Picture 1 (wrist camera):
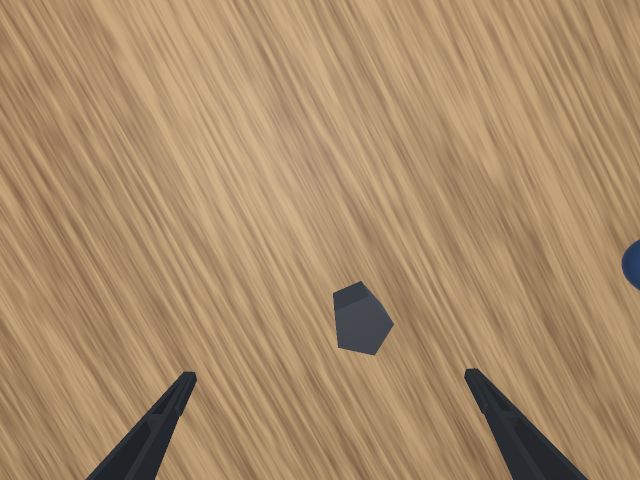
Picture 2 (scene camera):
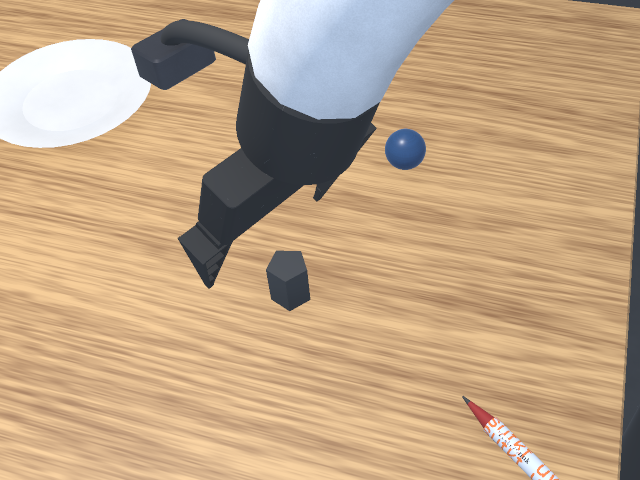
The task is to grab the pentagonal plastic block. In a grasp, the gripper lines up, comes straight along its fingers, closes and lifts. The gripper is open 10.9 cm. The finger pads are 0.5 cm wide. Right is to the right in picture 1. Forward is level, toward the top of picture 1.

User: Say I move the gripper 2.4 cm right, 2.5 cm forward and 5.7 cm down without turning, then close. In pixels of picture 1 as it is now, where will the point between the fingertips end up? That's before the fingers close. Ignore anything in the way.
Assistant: (369, 283)

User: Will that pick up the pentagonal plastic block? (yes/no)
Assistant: no

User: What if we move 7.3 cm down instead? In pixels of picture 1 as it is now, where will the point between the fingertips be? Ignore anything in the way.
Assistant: (328, 317)

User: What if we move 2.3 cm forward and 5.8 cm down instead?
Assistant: (328, 286)
